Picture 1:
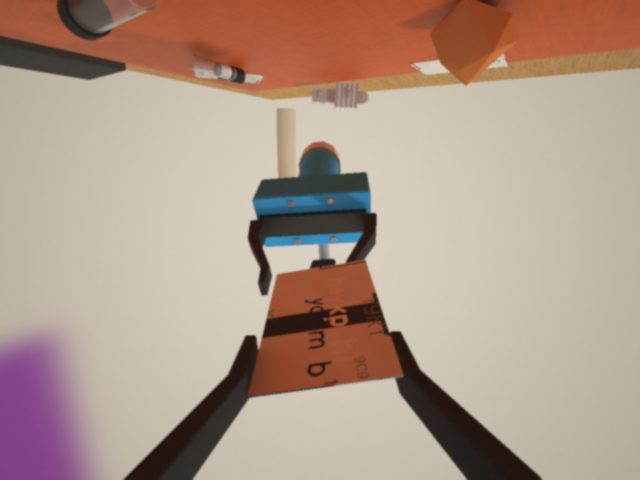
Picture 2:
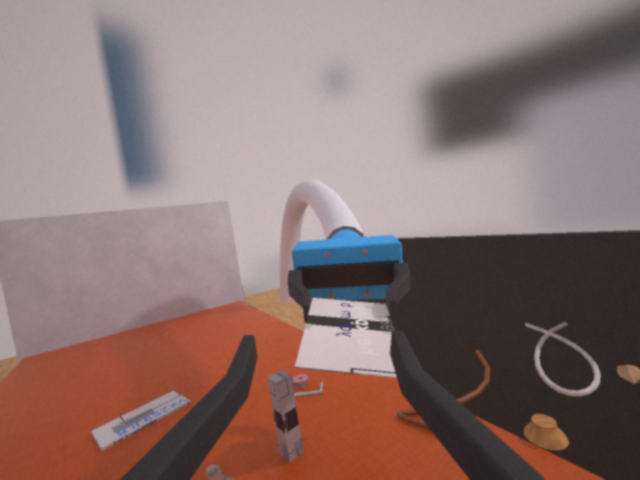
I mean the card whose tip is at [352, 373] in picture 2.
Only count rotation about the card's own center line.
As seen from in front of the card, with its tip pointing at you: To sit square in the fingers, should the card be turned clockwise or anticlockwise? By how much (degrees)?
anticlockwise, 9 degrees
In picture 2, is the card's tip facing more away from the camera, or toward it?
toward
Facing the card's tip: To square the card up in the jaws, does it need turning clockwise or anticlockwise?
anticlockwise
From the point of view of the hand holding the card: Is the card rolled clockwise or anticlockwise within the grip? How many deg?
anticlockwise, 9 degrees
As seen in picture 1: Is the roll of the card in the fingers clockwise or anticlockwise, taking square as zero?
anticlockwise
